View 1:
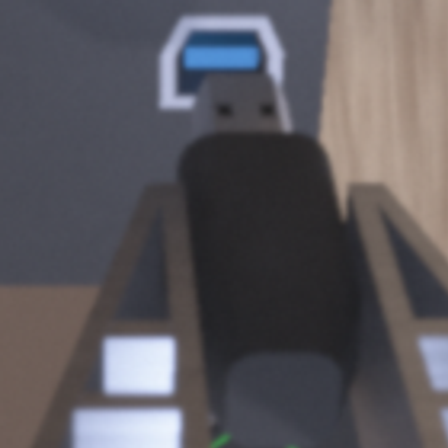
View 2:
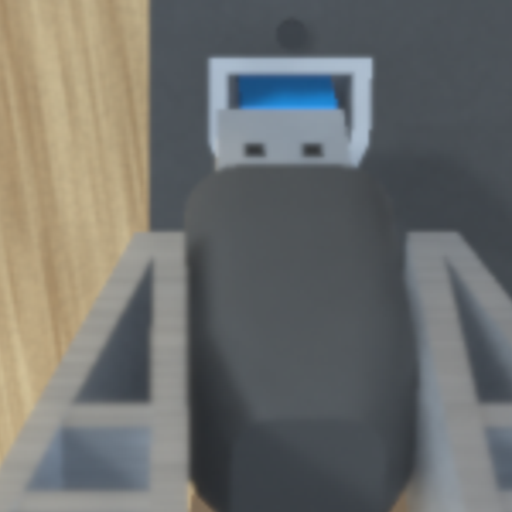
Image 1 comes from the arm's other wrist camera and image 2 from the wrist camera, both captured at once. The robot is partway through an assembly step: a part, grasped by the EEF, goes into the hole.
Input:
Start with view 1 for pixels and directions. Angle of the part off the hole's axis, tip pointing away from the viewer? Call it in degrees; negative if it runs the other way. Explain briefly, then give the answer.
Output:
If it were straight, the part would be seen about 40° from end-on
It's seen about 35° from end-on
Its tail end leans 40 - 35 = 5° toward the viewer, so its tip points away from the viewer
Final answer: +5

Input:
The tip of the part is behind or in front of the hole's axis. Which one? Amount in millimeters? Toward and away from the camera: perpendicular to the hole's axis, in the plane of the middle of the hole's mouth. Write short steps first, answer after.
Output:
View 1: tip at x=238, y=108, hole at x=222, y=62
View 2: tip at x=278, y=158, hole at x=289, y=127
Let g be the gap along the axis, d the offset away from view 1's camera, and s the offset to the right in view 1
s ≈ 0.9 mm
In view 1 it looks 4.0 mm out along the axis: 0.62 g + 0.78 d = 4.0
In view 2 it looks 1.8 mm out along the axis: 0.38 g - 0.92 d = 1.8
Solving: g = 5.9 mm, d = 0.5 mm
Final answer: behind, 0.5 mm
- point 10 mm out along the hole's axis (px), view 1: x=230, y=137
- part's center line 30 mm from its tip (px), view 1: x=275, y=354
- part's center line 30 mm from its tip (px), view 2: x=302, y=434
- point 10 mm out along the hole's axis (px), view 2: x=297, y=188
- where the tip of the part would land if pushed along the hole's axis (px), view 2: x=274, y=123
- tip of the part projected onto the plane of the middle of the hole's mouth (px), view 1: x=233, y=65
